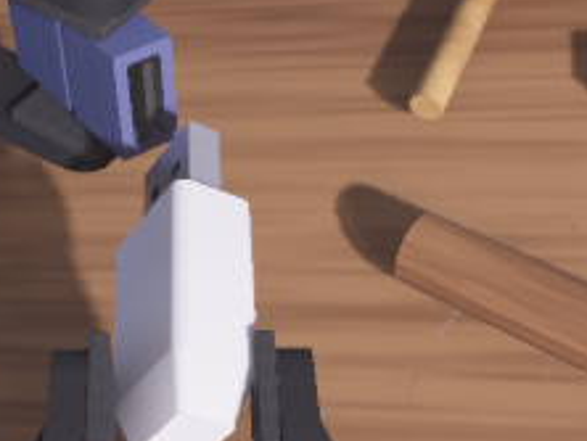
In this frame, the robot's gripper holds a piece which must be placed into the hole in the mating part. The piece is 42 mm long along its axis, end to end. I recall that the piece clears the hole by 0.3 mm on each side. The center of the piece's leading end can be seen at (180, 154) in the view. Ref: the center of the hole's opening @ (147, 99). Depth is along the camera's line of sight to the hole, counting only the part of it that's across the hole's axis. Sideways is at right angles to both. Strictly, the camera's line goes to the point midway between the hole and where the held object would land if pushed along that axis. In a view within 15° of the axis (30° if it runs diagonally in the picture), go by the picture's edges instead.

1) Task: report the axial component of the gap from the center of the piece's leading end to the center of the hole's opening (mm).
7.8
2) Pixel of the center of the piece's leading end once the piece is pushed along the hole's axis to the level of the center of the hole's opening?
(147, 125)
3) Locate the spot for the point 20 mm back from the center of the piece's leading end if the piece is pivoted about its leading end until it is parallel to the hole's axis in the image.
(276, 235)
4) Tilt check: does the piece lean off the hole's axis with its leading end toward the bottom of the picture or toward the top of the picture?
Up
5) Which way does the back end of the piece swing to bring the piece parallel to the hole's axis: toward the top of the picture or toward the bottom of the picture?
Up
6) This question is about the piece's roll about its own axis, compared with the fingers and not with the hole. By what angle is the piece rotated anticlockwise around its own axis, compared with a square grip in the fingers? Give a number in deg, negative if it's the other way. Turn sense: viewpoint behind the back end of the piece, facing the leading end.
-29
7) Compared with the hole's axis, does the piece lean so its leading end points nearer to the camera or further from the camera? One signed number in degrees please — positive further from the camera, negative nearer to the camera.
12
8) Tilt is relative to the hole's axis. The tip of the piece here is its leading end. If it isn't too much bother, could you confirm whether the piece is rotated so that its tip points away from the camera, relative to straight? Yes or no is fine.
Yes
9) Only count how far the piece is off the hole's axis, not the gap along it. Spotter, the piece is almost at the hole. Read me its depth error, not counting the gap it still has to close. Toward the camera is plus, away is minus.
-3.1 mm
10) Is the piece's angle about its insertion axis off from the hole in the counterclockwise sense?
No.
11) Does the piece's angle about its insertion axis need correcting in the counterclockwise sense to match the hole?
Yes.
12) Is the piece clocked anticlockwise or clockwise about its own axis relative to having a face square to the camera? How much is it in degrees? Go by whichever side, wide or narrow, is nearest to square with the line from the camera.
29° clockwise
